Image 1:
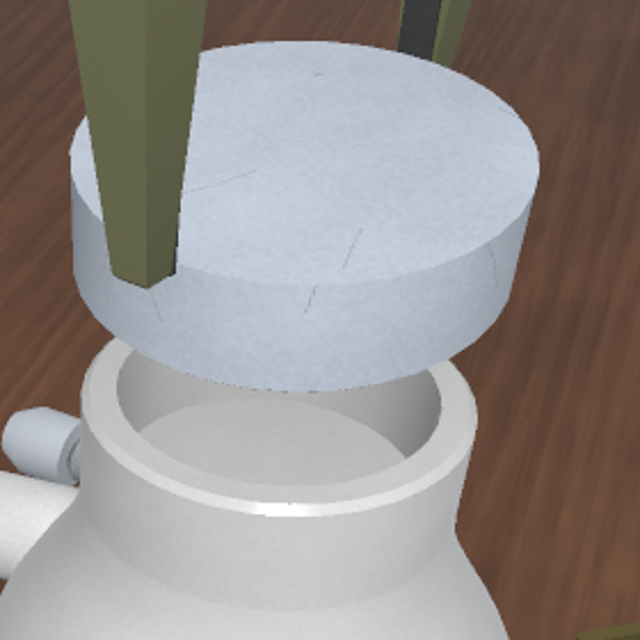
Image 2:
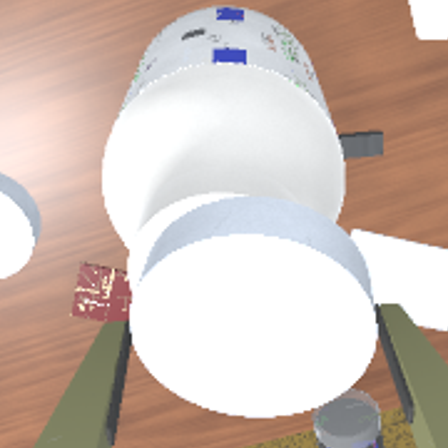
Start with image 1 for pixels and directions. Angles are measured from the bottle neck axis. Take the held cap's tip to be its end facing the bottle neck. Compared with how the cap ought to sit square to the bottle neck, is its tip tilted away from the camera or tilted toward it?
Away from the camera

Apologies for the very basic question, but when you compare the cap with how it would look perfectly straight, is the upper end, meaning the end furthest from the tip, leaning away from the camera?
No

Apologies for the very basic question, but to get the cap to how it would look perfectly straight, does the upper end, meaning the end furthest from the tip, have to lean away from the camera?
Yes

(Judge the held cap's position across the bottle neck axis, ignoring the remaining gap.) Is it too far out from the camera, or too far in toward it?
Too far out from the camera, 10.6 mm.

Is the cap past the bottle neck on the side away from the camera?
Yes

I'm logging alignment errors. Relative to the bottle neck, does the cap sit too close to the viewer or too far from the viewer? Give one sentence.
It sits too far from the viewer.
